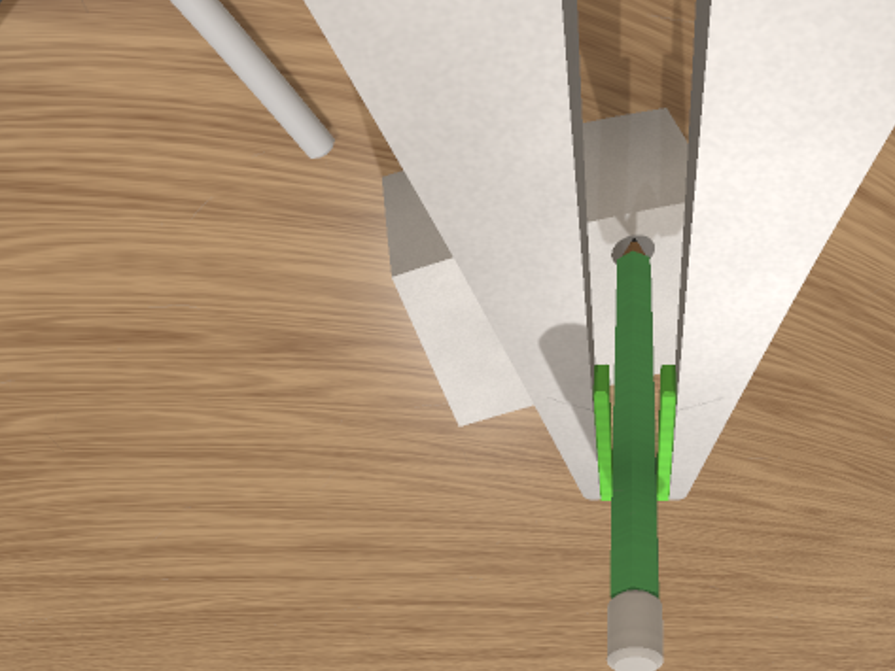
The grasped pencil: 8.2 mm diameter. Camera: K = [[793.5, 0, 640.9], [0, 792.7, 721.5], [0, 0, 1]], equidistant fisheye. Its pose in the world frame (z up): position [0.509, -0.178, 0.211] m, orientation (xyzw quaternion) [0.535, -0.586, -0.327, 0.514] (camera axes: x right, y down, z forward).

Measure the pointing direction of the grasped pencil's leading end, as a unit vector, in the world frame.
[-0.11, -0.26, -0.96]
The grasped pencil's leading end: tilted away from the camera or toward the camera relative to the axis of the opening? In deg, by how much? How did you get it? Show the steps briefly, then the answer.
Leading end at [634, 239]
50 mm back along its center line: [634, 375]
If it were straight, that would be at [697, 394]
The difference has a component of 31.5 px toward the camera
At about 3.12 px/mm, that's 31.5 / 3.12 = 10.1 mm
Its back end leans asin(10.1 / 50) = 12° that way, so its leading end points away from the camera
So: 12° away
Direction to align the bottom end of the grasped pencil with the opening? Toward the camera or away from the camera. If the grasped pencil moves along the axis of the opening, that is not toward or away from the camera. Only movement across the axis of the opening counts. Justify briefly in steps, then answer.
Leading end at [634, 239], opening at [633, 251]
Gap along the axis ≈ 0.3 mm
Pushed straight in, it lands at [634, 239]
Its miss has a component of 11.5 px toward the camera
Scale that way ≈ 3.04 px/mm
Offset = 11.5 / 3.04 = 3.8 mm
So: Away
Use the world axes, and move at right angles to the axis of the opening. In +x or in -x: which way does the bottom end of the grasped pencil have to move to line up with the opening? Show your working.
Move right ≈ -1.3 mm, along [0.37, -0.93, 0.00]
Move away from the camera ≈ 3.8 mm, along [-0.93, -0.37, 0.00]
x: -1.3 × 0.37 + 3.8 × -0.93 = -4.0 mm
So: -x
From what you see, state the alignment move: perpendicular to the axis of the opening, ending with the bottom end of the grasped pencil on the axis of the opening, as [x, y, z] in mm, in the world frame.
[-4.0, -0.2, 0.0]
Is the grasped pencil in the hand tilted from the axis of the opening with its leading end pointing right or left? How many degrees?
11° right
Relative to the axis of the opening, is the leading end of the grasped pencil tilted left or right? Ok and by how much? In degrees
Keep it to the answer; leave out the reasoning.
11° right
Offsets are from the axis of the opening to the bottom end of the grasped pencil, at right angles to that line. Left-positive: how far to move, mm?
1.3 mm
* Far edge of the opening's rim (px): [639, 265]
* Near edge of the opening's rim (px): [627, 236]
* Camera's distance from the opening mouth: 19.7 cm
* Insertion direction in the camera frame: [-0.25, -0.93, 0.26]
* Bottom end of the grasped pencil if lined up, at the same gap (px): [633, 252]
